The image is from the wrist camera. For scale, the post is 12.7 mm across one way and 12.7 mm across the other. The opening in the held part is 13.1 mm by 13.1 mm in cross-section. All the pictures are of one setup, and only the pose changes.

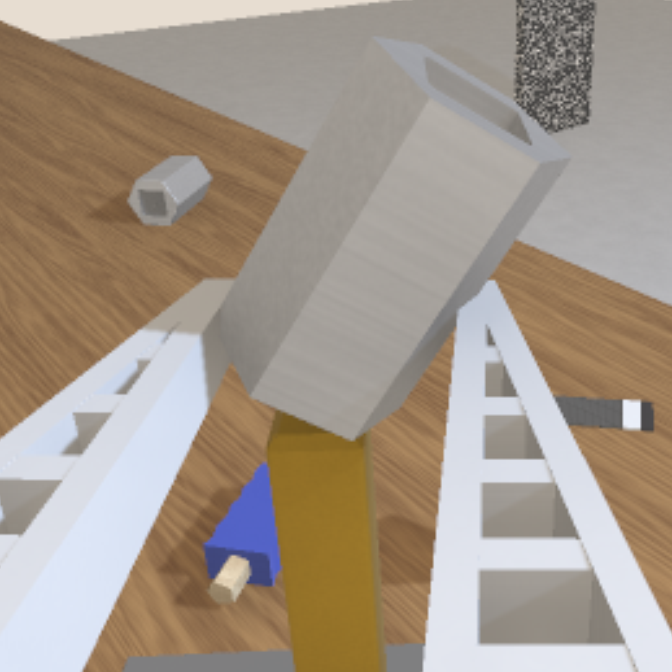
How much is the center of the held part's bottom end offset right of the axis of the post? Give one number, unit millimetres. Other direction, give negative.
-0.7
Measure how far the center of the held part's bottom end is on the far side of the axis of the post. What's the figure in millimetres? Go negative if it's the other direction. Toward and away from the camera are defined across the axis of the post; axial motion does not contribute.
-3.5
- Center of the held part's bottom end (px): (308, 368)
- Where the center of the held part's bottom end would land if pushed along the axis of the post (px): (314, 428)

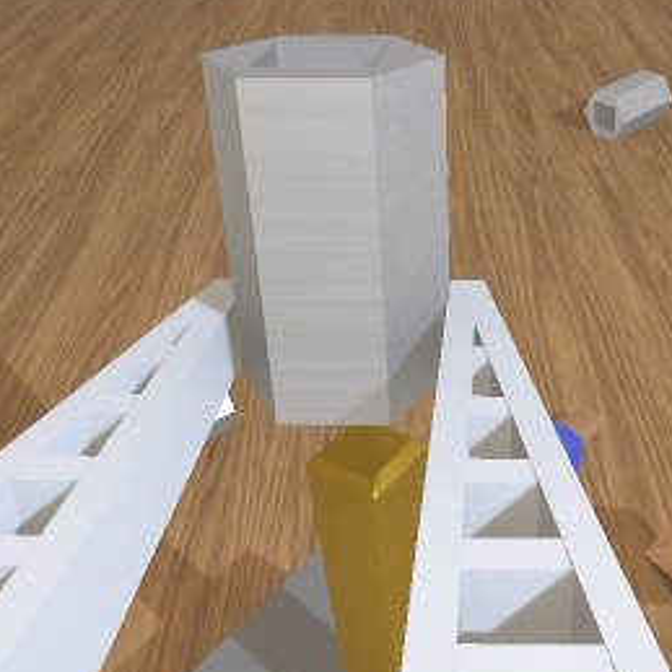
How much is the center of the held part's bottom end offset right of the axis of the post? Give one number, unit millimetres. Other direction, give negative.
-1.1
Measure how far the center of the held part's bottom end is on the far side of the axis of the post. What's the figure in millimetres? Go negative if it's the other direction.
-3.2
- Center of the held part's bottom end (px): (348, 376)
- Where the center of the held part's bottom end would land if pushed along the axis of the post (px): (360, 463)

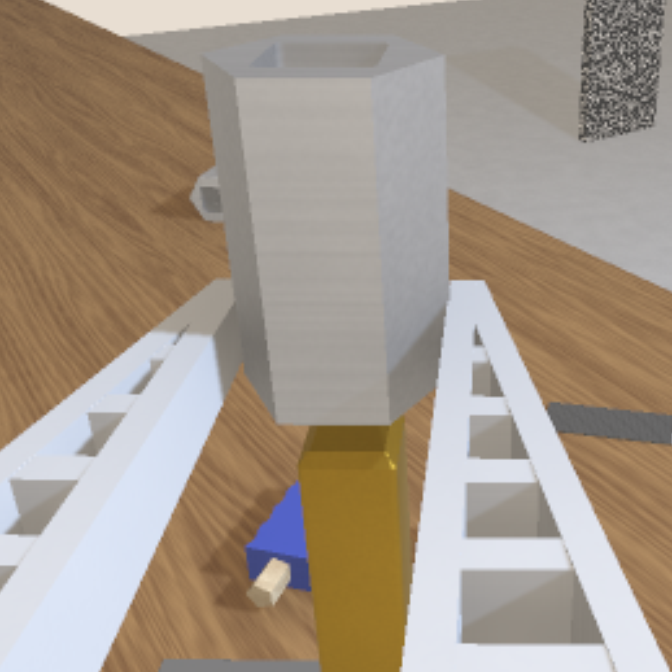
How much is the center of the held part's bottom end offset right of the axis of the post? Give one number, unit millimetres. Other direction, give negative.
0.0
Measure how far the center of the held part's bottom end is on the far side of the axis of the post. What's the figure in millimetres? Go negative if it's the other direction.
0.0
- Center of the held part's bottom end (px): (348, 376)
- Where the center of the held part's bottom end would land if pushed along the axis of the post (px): (352, 430)
